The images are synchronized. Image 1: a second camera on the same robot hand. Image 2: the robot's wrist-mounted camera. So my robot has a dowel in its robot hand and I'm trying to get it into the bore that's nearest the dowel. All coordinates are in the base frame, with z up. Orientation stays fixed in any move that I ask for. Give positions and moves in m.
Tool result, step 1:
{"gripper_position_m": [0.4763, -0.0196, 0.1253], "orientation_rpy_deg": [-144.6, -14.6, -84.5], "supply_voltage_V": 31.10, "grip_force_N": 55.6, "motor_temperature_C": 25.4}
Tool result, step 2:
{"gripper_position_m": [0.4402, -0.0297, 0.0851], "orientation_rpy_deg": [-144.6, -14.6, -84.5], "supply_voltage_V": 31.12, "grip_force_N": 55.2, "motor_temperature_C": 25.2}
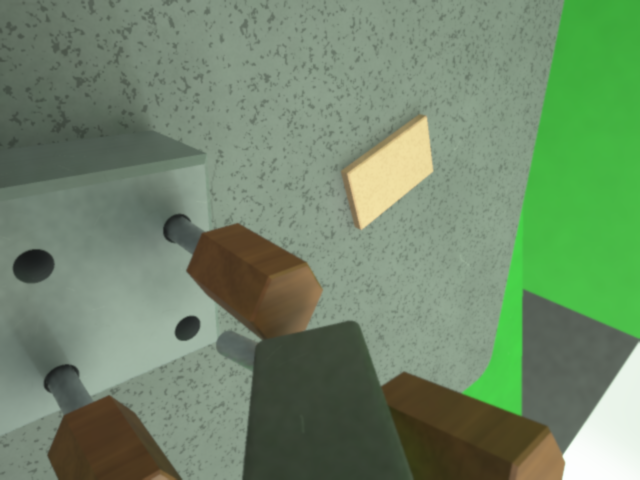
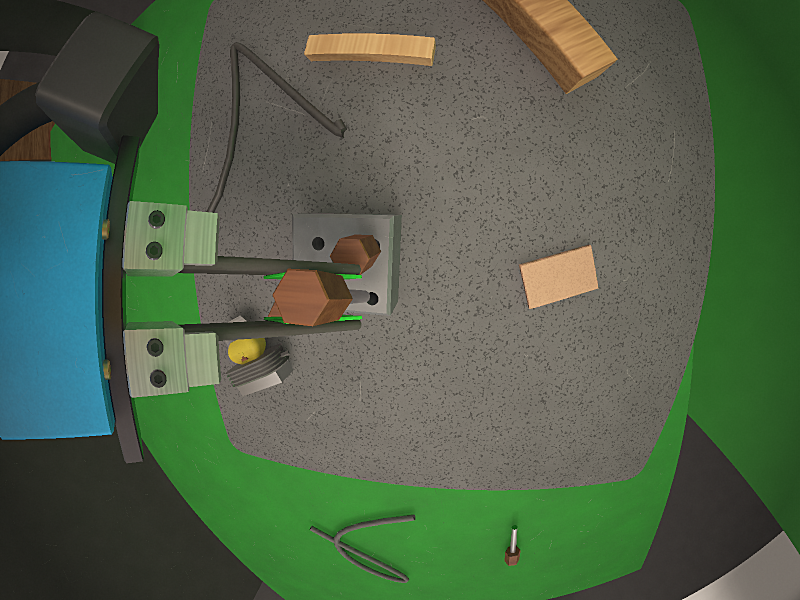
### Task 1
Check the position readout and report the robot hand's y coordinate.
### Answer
-0.0297 m
